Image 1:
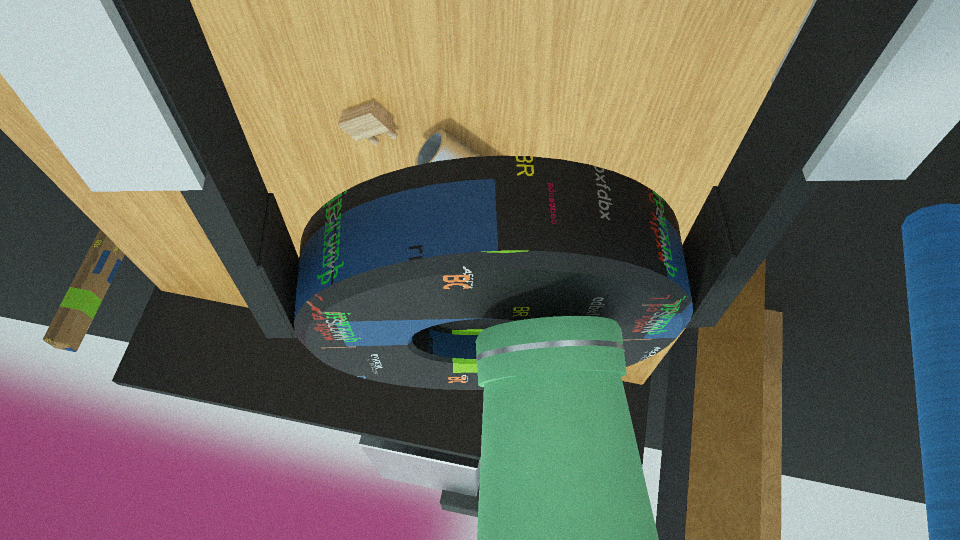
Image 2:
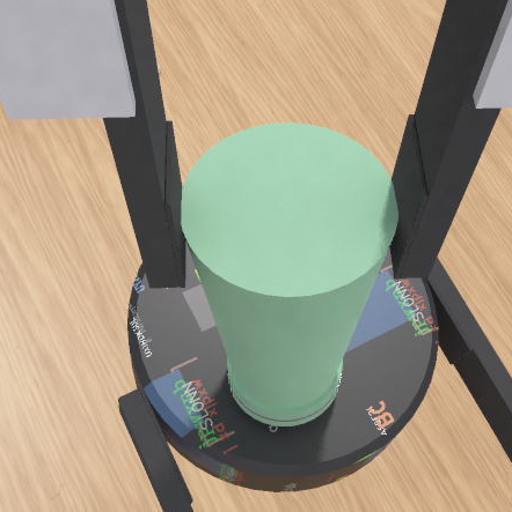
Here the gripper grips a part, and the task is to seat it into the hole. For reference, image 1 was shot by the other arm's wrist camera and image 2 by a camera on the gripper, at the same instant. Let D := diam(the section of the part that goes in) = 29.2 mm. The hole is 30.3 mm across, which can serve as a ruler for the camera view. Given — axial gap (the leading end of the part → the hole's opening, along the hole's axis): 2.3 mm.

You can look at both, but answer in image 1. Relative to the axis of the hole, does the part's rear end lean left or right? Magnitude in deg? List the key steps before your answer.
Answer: Tip at (547, 330)
30 mm back along its center line: (561, 485)
If it were straight, that would be at (559, 485)
The difference has a component of 2.9 px right
At about 5.37 px/mm, that's 2.9 / 5.37 = 0.5 mm
Its rear end leans asin(0.5 / 30) = 1° that way, so its tip points left
Final answer: 1° right
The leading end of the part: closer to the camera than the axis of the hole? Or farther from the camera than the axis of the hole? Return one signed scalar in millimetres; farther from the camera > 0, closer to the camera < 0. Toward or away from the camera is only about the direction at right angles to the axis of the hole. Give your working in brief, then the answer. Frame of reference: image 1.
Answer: Image 1: tip at (547, 330), hole at (480, 343)
Image 2: tip at (284, 374), hole at (298, 310)
Let g be the gap along the axis, d the offset away from image 1's camera, and s the offset to the right in image 1
s ≈ 14.3 mm
In image 1 it looks -2.2 mm out along the axis: 0.95 g + 0.3 d - 0.02 s = -2.2
In image 2 it looks 1.7 mm across the axis (right is positive): -0.78 d - 0.63 s = 1.7
Solving: g = 2.3 mm, d = -13.7 mm
Final answer: -13.7
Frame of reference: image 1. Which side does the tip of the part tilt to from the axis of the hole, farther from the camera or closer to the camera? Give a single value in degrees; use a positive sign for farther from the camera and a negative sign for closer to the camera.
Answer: -9
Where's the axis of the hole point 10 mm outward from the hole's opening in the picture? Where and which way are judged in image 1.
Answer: (481, 388)
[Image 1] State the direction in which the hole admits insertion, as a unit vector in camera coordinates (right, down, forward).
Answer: [-0.04, -0.91, 0.41]
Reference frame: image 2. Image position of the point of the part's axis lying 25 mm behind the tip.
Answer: (285, 328)
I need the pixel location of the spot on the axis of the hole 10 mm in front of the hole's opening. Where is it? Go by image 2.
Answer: (303, 295)
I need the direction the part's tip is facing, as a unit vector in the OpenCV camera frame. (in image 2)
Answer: [-0.03, 0.62, 0.79]
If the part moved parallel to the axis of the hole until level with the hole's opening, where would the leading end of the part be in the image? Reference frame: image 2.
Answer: (283, 377)
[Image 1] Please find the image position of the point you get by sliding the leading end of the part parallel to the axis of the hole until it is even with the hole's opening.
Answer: (546, 319)
